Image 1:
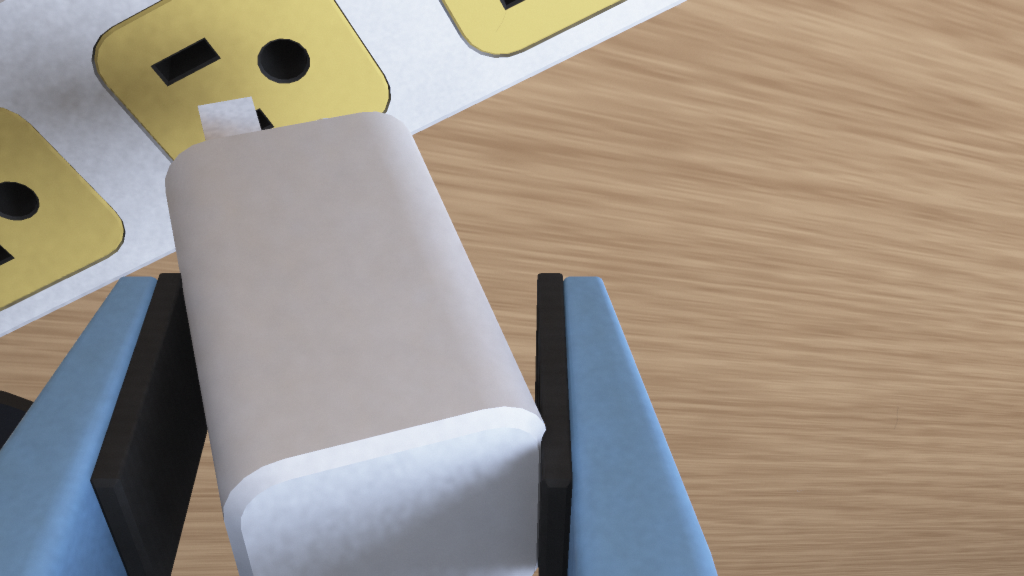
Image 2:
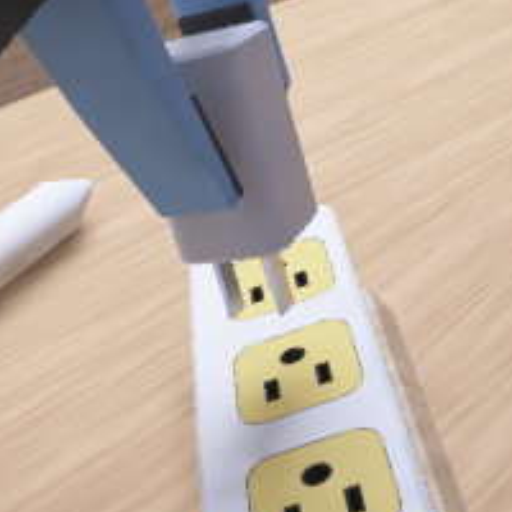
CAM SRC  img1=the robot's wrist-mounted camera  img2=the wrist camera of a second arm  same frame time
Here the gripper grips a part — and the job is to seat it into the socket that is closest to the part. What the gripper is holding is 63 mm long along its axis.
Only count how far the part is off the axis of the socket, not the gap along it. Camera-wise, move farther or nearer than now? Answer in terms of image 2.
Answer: Nearer
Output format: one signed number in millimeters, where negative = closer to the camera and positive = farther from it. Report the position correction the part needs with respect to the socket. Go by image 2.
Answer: -4
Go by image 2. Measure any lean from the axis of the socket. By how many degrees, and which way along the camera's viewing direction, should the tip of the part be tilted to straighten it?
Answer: 8.1° away from the camera
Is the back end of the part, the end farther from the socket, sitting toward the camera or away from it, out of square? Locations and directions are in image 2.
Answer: Away from it
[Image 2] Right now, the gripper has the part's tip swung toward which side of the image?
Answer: Left
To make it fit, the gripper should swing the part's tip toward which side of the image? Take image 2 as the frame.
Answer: Right
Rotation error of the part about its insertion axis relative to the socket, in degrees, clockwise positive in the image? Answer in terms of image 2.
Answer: +25.2
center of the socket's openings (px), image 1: (246, 80)
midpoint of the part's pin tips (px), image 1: (275, 140)
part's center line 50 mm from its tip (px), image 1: (367, 439)
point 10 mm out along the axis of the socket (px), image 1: (245, 122)
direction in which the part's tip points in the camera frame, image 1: [-0.31, -0.64, 0.70]
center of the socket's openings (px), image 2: (295, 369)
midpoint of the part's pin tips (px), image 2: (270, 302)
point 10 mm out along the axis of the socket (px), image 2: (281, 336)
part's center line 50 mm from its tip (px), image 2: (210, 97)
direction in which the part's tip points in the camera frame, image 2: [0.25, 0.92, 0.30]
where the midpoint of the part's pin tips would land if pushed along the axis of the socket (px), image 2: (294, 358)
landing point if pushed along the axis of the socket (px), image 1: (275, 67)
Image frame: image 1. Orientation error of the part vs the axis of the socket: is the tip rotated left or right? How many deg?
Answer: left, 9.4 degrees
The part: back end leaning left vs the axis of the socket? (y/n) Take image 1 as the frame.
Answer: no
